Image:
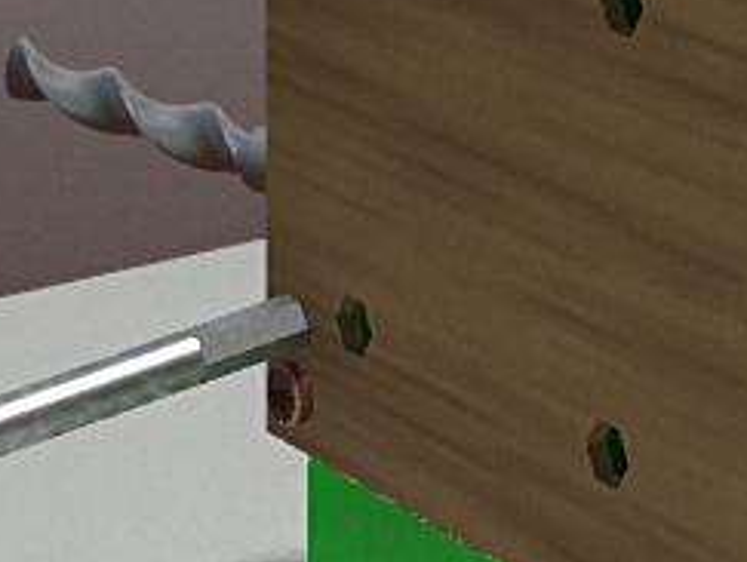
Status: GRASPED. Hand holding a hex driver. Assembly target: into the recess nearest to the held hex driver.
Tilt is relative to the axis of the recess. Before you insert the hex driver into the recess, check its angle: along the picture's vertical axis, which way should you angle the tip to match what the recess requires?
Down

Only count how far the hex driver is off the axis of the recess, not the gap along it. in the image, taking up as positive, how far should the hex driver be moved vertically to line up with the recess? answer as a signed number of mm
-1 mm

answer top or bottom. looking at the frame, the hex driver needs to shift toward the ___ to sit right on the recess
bottom

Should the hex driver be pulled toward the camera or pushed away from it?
pulled

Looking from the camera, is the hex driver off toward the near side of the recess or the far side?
Far side

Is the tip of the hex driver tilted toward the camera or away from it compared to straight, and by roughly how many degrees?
Toward the camera, 12°

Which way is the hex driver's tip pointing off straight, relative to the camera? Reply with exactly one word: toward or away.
toward
